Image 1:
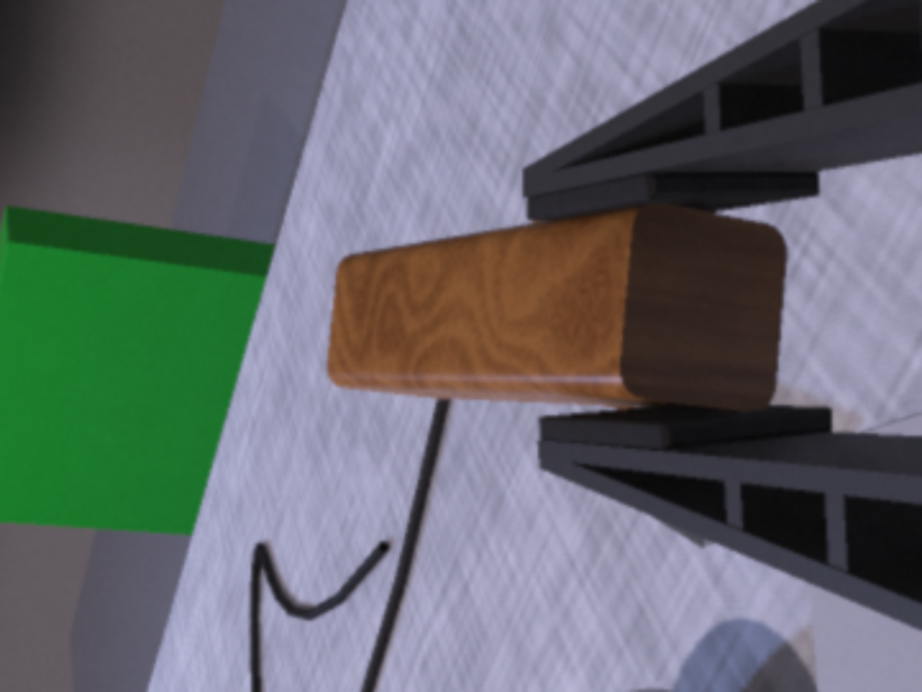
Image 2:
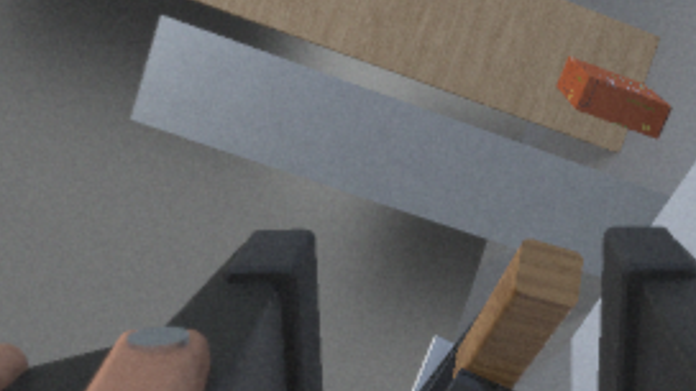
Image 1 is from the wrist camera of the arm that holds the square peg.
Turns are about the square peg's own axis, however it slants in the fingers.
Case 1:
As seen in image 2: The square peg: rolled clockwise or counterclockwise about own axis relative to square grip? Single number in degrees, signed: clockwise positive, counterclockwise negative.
-10

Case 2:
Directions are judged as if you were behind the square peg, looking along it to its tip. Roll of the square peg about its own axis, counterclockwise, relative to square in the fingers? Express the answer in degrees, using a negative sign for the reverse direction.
-10

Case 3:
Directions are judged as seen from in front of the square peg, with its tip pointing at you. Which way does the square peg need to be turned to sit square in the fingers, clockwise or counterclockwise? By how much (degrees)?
10° clockwise
